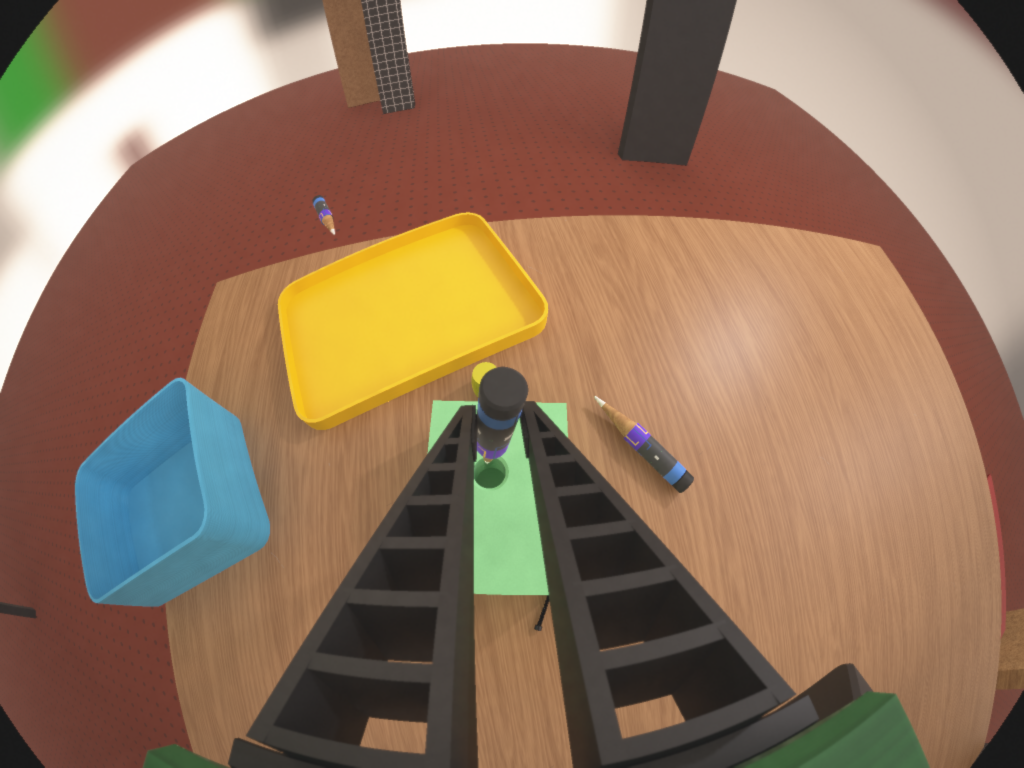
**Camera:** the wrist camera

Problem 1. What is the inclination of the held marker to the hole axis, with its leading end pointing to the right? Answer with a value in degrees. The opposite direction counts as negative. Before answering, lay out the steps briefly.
Leading end at [487, 462]
50 mm back along its center line: [494, 429]
If it were straight, that would be at [479, 428]
The difference has a component of 14.6 px to the right
At about 2.65 px/mm, that's 14.6 / 2.65 = 5.5 mm
Its tail end leans asin(5.5 / 50) = 6° that way, so its leading end points to the left
So: -6

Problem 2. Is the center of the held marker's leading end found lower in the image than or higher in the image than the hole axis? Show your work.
Leading end at [487, 462], hole at [489, 471]
Gap along the axis ≈ 3.7 mm
Pushed straight in, it lands at [487, 463]
Its miss has a component of 7.8 px toward the top of the picture
Scale that way ≈ 1.89 px/mm
Offset = 7.8 / 1.89 = 4.1 mm
So: higher
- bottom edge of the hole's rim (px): [488, 487]
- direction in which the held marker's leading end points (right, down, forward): [-0.11, 0.42, 0.90]
